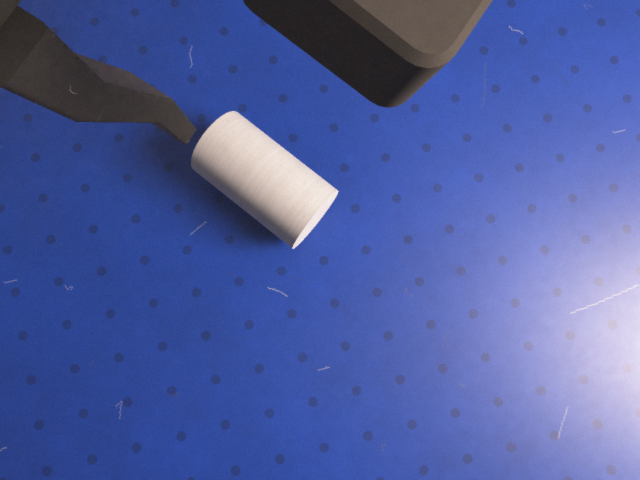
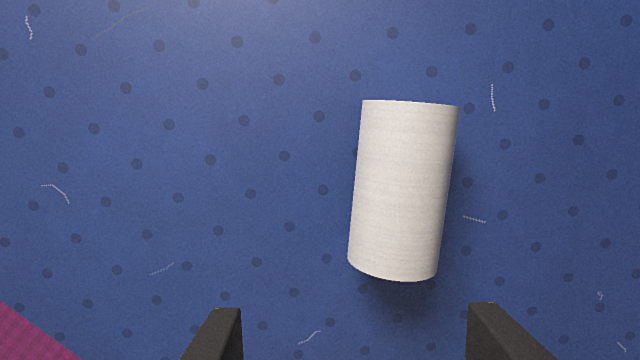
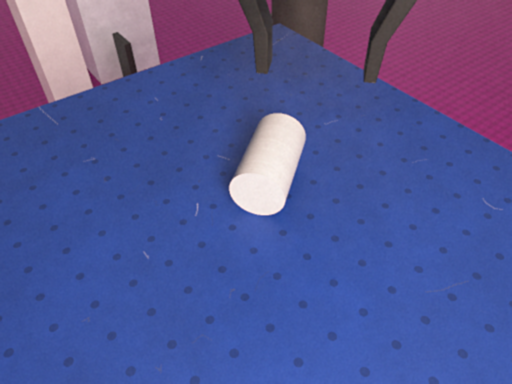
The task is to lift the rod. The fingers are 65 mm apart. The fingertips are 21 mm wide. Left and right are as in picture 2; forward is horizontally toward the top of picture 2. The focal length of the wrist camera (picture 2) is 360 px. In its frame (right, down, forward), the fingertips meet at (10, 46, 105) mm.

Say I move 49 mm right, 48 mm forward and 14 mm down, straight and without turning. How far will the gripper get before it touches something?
All the way

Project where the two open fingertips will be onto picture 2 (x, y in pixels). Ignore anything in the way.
(407, 169) and (618, 165)
